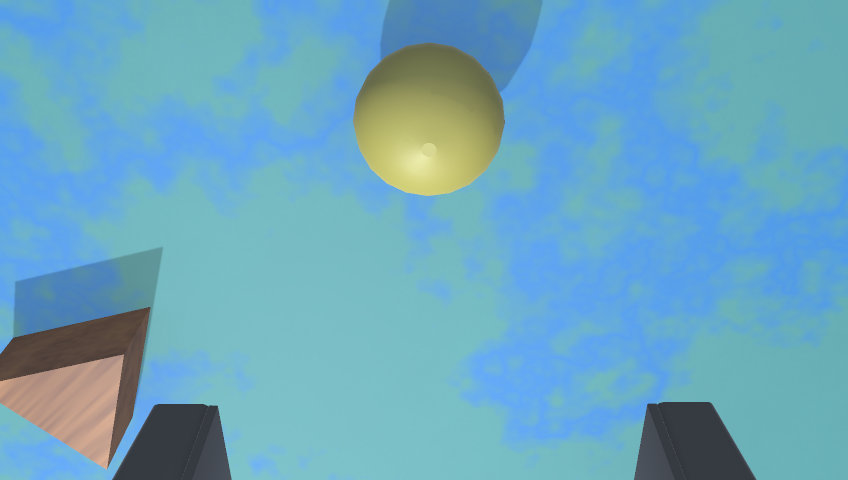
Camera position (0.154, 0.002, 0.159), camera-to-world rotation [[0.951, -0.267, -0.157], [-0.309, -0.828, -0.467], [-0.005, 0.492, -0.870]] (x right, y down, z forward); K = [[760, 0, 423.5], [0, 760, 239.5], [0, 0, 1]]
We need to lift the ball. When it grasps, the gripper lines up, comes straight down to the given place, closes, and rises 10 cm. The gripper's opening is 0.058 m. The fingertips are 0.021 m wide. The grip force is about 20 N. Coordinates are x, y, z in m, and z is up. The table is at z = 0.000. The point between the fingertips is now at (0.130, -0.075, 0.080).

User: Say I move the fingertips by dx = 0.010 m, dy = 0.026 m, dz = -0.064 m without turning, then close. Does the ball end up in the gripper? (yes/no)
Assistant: yes
